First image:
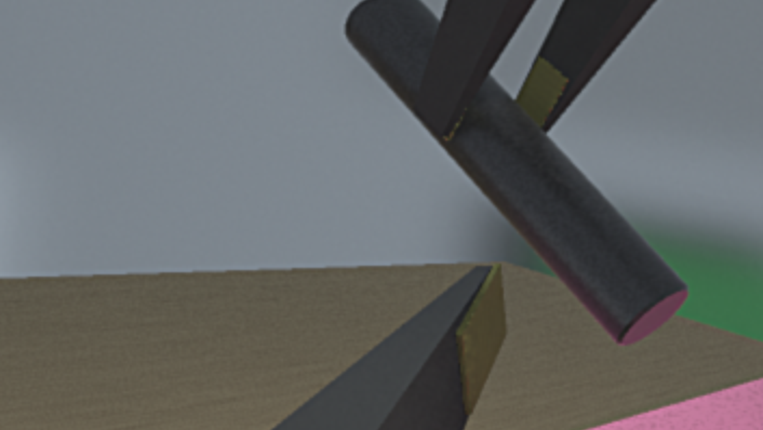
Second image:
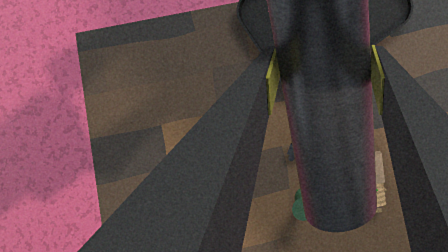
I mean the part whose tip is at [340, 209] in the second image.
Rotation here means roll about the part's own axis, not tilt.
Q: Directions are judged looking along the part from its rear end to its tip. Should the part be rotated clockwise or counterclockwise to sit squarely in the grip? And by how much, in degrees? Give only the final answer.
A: Clockwise, 6 deg
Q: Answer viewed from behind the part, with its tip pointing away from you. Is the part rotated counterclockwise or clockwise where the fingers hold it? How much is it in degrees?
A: Counterclockwise, 6 deg
